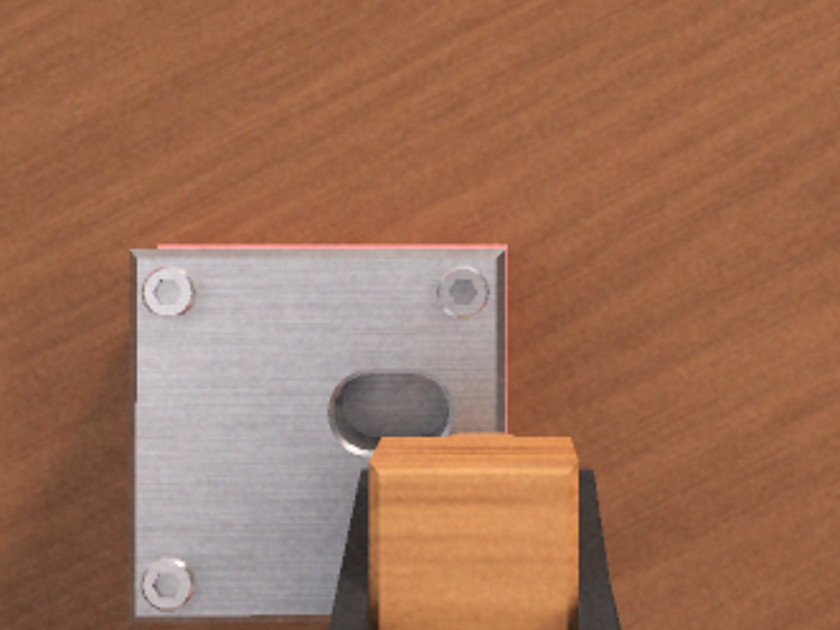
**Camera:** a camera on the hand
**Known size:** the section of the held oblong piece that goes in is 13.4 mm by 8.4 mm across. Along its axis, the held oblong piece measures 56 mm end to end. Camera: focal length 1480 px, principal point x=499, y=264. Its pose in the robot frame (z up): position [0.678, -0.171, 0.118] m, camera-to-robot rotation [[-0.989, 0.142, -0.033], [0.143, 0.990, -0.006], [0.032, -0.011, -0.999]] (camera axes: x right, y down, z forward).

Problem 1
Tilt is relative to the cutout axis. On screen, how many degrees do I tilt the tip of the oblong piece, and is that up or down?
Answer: 2.1°, down
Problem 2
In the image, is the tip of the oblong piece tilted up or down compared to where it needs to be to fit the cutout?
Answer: up
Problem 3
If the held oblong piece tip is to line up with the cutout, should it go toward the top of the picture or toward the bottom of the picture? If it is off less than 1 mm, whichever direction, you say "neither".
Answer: Up
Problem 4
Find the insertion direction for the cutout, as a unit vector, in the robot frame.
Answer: [0.00, 0.00, -1.00]
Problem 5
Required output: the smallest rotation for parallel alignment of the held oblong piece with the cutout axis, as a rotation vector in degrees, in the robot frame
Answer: [2, -2, 0]
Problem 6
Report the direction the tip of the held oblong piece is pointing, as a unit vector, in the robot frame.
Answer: [-0.04, -0.03, -1.00]
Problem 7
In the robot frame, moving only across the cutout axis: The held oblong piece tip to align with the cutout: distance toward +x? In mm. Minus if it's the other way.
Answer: +10.4
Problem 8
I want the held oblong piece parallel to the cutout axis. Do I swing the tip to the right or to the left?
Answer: Left
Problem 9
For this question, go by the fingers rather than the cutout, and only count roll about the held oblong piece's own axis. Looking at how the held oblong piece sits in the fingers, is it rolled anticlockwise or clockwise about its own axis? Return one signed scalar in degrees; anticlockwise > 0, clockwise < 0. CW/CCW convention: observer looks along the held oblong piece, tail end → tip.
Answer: 0.0
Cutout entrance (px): x=391, y=412
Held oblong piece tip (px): x=481, y=466
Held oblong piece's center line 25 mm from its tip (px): x=478, y=503
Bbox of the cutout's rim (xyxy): [333, 373, 448, 451]
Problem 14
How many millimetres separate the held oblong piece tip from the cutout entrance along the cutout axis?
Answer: Can't tell exactly from nearly end-on: about 0 to 16 mm. A side view would settle it.
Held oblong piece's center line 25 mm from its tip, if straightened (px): x=485, y=495
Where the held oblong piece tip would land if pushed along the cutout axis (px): x=481, y=465
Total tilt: 2.8 degrees
